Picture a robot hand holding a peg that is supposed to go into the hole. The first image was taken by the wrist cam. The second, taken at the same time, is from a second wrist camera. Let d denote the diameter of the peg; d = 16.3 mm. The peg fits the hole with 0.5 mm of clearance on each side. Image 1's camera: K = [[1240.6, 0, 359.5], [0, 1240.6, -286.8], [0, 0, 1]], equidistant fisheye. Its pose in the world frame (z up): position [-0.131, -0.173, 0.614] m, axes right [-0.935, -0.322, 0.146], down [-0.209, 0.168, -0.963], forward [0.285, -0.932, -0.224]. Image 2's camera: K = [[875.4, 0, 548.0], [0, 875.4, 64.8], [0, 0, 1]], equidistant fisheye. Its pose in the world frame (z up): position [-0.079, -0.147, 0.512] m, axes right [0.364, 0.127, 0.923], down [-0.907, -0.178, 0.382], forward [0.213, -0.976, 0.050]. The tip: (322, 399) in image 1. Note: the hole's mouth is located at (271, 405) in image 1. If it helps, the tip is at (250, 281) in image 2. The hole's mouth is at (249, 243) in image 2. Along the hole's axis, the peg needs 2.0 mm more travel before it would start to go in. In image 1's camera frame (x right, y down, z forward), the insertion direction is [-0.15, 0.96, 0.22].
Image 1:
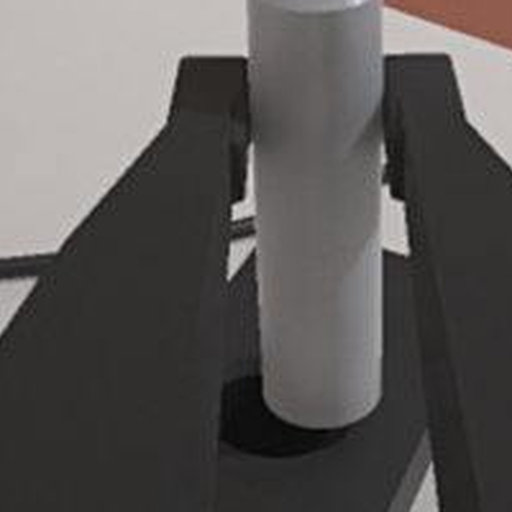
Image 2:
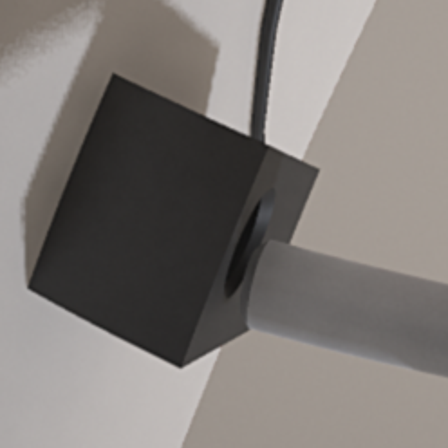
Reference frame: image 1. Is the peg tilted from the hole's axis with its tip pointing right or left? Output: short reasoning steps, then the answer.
Tip at (322, 399)
50 mm back along its center line: (315, 98)
If it were straight, that would be at (376, 112)
The difference has a component of 62.3 px left
At about 8.2 px/mm, that's 62.3 / 8.2 = 7.6 mm
Its tail end leans asin(7.6 / 50) = 9° that way, so its tip points right
Answer: Right
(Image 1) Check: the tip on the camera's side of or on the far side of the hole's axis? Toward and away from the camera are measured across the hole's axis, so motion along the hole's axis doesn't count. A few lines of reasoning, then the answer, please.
Image 1: tip at (322, 399), hole at (271, 405)
Image 2: tip at (250, 281), hole at (249, 243)
Let g be the gap along the axis, d the offset away from image 1's camera, and s the offset to the right in image 1
s ≈ 7.0 mm
In image 1 it looks 2.0 mm out along the axis: 0.7 g + 0.71 d - 0.02 s = 2.0
In image 2 it looks 2.6 mm out along the axis: 0.98 g + 0.17 d + 0.06 s = 2.6
Solving: g = 2.1 mm, d = 1.0 mm
Answer: Far side
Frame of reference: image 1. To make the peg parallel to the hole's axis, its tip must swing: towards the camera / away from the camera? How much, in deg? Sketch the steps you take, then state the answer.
If it were straight, the peg would be seen about 45° from end-on
It's seen about 48° from end-on
Its tail end leans 48 - 45 = 3° away from the camera, so its tip points towards the camera
Answer: Away, 3°
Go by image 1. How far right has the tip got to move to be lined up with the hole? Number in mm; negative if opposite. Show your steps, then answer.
Tip at (322, 399), hole at (271, 405)
Gap along the axis ≈ 2.0 mm
Pushed straight in, it lands at (320, 409)
Its miss has a component of 49.2 px right
Scale that way ≈ 7.08 px/mm
Offset = 49.2 / 7.08 = 6.9 mm
Answer: -6.9
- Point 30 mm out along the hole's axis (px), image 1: (296, 247)
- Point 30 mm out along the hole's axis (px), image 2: (409, 312)
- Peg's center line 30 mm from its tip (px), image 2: (415, 323)
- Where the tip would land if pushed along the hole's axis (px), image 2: (239, 276)
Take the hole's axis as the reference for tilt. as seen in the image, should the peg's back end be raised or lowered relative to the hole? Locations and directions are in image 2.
it should be lowered.
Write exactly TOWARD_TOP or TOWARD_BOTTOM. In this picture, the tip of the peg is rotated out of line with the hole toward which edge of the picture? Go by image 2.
TOWARD_BOTTOM
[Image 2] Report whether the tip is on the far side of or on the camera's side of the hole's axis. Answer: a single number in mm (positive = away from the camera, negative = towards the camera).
3.5
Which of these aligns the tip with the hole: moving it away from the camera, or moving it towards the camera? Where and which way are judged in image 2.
Towards
